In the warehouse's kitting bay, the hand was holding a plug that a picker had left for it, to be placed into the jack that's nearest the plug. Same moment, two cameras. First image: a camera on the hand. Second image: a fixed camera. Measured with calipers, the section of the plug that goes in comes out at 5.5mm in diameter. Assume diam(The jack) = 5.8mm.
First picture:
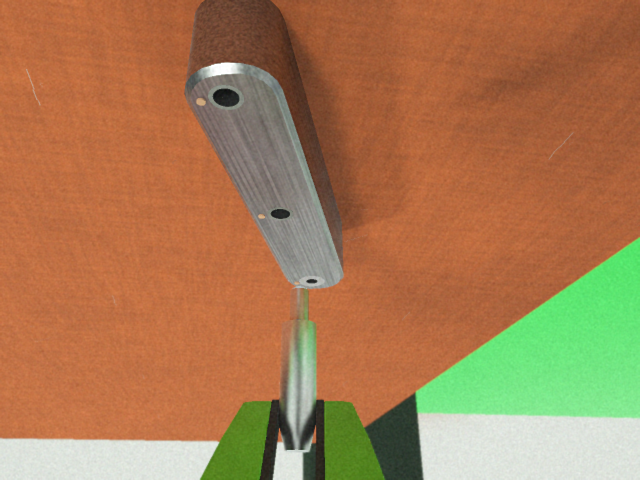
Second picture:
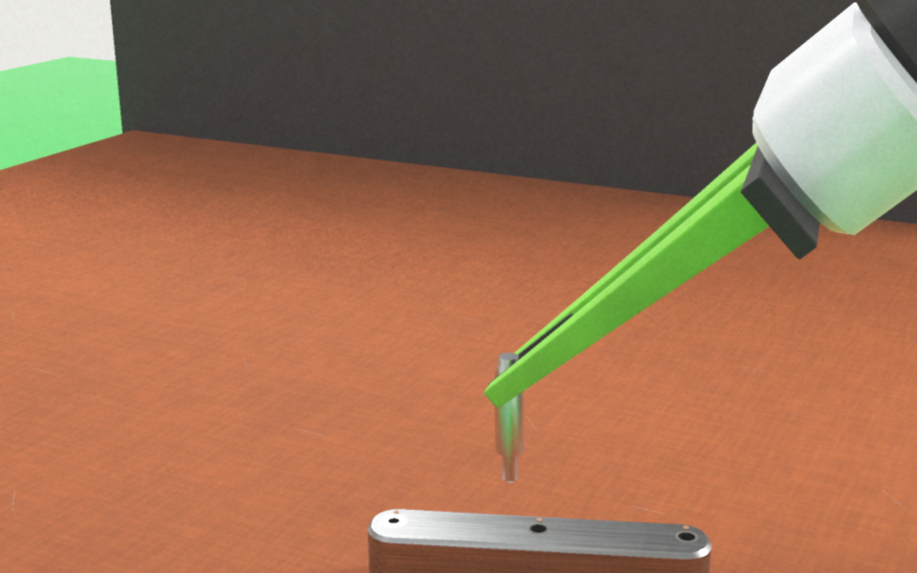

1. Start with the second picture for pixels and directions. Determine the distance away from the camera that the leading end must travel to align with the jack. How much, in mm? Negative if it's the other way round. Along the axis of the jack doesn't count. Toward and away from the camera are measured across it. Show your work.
The second picture: leading end at (510, 479), jack at (538, 528)
The first picture: leading end at (299, 288), jack at (280, 213)
Let g be the gap along the axis, d the offset away from the second picture's camera, and s the offset to the right in the second picture
s ≈ -9.6 mm
In the second picture it looks 15.8 mm out along the axis: 0.87 g + 0.5 d + 0.01 s = 15.8
In the first picture it looks 6.1 mm across the axis (right is positive): -0.95 d - 0.31 s = 6.1
Solving: g = 20.2 mm, d = -3.3 mm
Answer: +3.3
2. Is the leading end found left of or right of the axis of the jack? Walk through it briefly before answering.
Leading end at (510, 479), jack at (538, 528)
Gap along the axis ≈ 20.2 mm
Pushed straight in, it lands at (509, 533)
Its miss has a component of 28.4 px left
Scale that way ≈ 2.94 px/mm
Offset = 28.4 / 2.94 = 9.7 mm
Answer: Left
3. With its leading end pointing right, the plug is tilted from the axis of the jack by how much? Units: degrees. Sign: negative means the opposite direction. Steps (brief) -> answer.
Leading end at (510, 479)
30 mm back along its center line: (509, 397)
If it were straight, that would be at (510, 397)
The difference has a component of 1.6 px left
At about 3.06 px/mm, that's 1.6 / 3.06 = 0.5 mm
Its tail end leans asin(0.5 / 30) = 1° that way, so its leading end points right
Answer: +1
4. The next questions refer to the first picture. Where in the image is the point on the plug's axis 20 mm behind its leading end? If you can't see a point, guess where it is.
(298, 356)
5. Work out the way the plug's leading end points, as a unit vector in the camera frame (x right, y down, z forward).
[0.00, -0.89, 0.45]
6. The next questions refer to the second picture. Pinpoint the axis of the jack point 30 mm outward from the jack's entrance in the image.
(539, 449)
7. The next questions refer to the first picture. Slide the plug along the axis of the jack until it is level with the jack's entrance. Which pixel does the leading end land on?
(300, 227)
